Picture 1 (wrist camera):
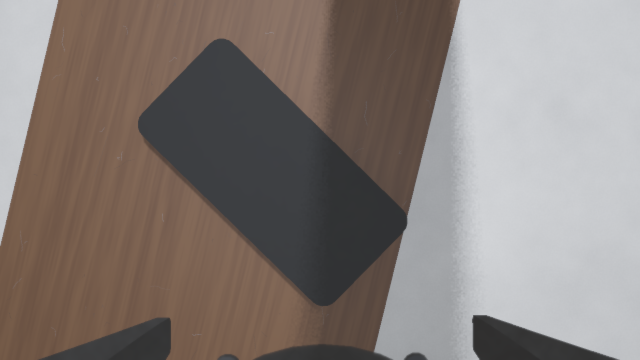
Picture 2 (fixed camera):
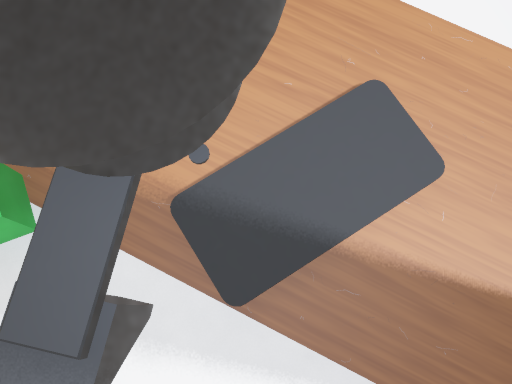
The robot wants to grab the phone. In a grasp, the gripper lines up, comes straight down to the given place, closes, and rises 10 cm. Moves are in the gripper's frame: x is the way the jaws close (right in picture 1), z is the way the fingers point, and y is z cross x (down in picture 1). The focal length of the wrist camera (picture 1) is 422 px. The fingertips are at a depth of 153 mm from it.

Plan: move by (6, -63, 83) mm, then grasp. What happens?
A finger hits the phone on the way in.
